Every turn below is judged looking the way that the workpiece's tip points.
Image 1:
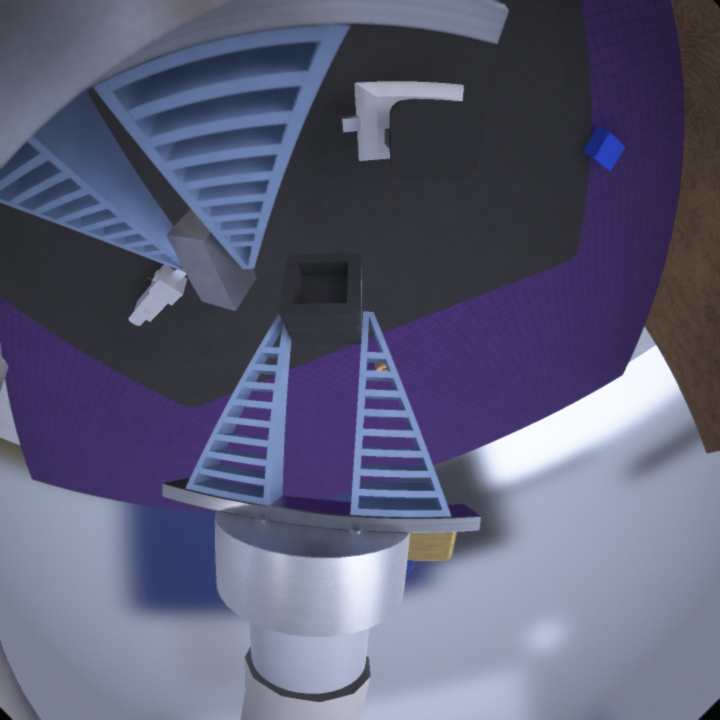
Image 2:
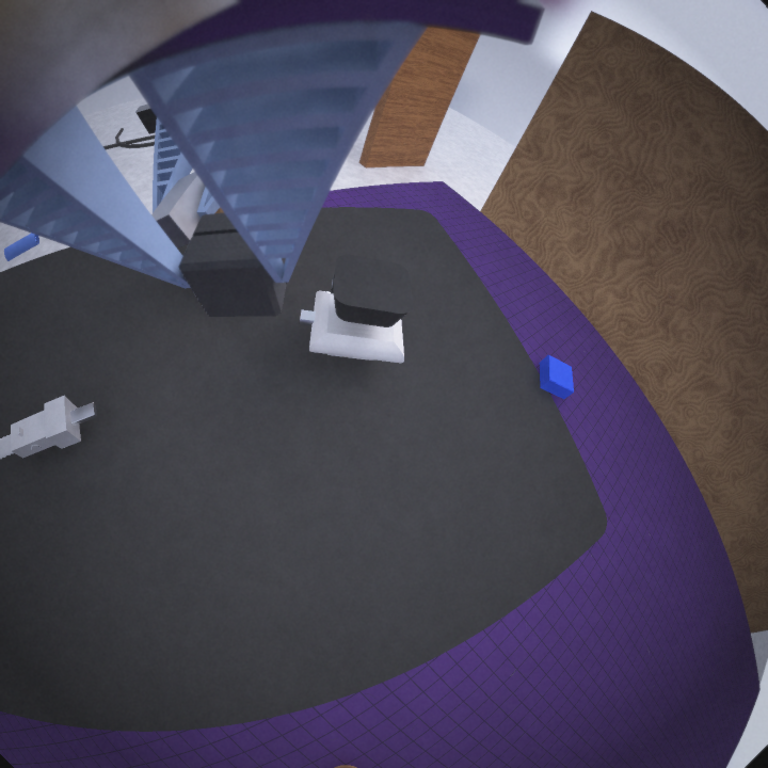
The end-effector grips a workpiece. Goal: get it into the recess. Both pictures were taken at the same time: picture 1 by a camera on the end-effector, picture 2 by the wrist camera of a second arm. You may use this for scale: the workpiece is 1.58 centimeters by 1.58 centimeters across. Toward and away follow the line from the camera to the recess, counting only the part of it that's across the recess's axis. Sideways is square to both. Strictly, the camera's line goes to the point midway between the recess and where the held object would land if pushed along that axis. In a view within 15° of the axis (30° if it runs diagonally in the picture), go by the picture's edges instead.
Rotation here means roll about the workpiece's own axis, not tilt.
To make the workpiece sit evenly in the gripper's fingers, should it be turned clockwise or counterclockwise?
counterclockwise
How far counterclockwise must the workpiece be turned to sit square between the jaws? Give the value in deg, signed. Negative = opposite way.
18
